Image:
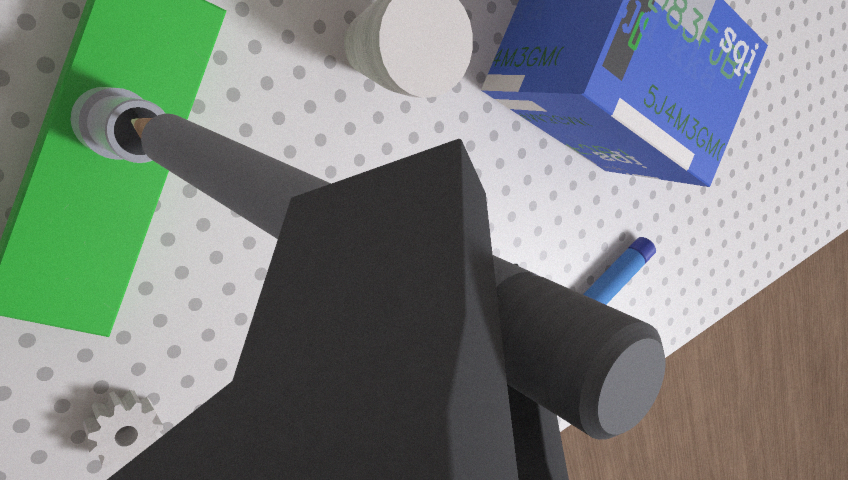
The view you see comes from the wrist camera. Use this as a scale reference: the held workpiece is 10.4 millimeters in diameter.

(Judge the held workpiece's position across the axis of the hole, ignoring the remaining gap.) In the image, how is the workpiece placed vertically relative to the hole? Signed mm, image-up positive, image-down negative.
+3 mm
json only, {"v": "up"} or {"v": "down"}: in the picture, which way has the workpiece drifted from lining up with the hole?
{"v": "up"}
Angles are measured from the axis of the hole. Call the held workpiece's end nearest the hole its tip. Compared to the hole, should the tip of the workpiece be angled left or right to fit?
Right.
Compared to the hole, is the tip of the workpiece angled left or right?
Left.
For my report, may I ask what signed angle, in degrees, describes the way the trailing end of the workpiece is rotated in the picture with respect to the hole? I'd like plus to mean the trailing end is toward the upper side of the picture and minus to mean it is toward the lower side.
-6°
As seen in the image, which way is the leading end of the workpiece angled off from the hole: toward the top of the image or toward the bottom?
top
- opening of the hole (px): [139, 131]
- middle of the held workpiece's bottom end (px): [133, 121]
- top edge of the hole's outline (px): [137, 107]
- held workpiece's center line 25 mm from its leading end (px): [169, 140]
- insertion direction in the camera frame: [-0.53, -0.19, 0.82]
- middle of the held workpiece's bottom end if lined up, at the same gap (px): [141, 132]
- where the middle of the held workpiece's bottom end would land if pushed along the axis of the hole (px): [131, 120]
